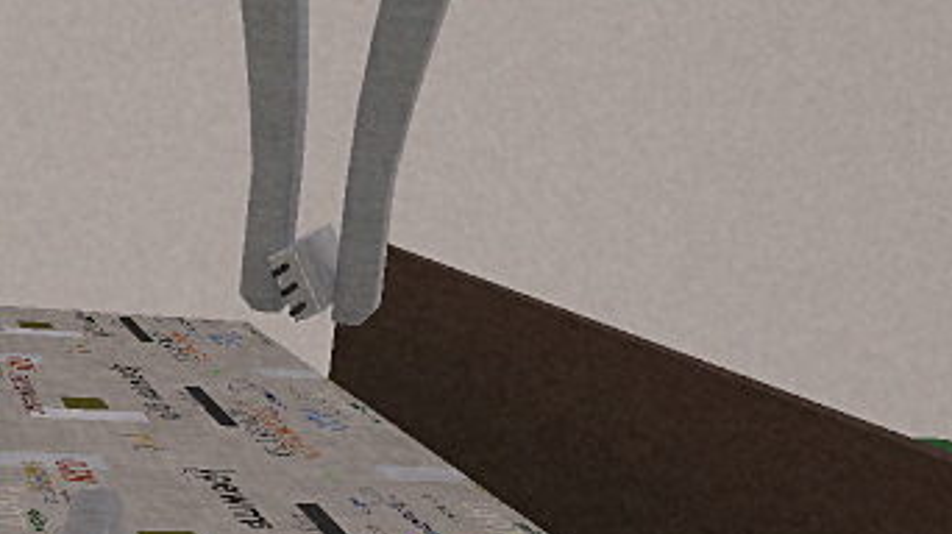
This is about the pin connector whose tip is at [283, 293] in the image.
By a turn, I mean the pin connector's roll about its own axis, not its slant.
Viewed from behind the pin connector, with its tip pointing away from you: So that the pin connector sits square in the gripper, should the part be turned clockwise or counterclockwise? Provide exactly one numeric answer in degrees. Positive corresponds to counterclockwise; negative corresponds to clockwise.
30.0

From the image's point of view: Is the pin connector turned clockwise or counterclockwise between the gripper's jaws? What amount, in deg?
Counterclockwise, 30.0°

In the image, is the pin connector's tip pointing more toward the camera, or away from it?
Toward
